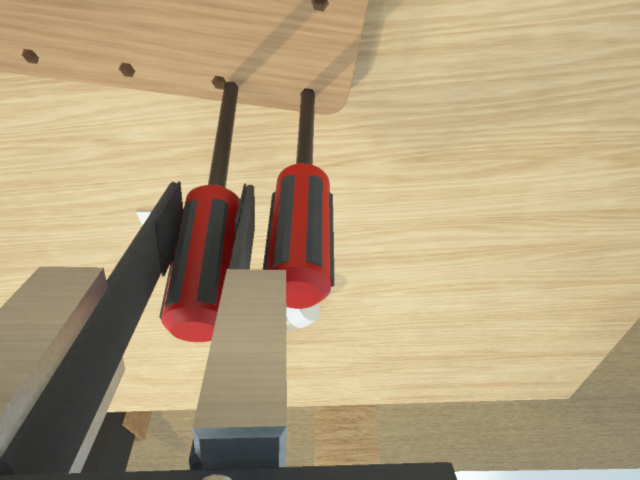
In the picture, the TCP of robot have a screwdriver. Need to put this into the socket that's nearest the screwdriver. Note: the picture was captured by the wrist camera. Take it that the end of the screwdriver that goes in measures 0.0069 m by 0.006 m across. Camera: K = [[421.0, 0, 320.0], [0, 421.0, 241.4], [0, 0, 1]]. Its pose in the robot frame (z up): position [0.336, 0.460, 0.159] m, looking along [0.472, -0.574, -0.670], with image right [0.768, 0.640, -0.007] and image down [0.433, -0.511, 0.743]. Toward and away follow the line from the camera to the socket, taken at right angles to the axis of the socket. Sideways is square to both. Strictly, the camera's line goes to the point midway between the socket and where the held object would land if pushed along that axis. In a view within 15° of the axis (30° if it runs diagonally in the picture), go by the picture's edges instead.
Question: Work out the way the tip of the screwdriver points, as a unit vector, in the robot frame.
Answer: [-0.09, 0.04, -0.99]

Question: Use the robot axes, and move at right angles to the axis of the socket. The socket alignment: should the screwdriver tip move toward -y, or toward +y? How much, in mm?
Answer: -y, 2.8 mm

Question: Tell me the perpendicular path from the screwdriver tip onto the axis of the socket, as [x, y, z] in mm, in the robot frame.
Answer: [-5.2, -2.8, 0.0]

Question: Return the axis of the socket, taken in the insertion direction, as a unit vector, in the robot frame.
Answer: [0.00, 0.00, -1.00]

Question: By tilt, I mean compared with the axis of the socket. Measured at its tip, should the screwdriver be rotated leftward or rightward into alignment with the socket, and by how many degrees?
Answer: Rightward, 4.7°

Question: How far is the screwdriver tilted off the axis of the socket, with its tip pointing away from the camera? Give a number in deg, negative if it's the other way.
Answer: -3.5

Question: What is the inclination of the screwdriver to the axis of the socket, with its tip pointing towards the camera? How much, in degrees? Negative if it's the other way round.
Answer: 3.5

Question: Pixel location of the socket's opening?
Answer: x=219, y=82

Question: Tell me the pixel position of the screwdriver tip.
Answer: x=231, y=86

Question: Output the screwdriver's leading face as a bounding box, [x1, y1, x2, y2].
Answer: [225, 81, 237, 91]

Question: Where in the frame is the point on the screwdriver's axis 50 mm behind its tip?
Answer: x=221, y=157

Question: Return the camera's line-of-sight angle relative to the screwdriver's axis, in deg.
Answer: 33.8 degrees

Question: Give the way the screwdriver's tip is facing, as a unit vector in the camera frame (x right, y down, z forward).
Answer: [-0.04, -0.80, 0.60]

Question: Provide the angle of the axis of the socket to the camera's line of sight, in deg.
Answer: 30.0 degrees

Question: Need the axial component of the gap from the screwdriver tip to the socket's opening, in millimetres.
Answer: 1.4 mm

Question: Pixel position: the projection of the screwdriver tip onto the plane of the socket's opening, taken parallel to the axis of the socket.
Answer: x=231, y=85

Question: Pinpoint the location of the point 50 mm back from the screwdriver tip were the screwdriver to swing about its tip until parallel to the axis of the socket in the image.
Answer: x=212, y=148
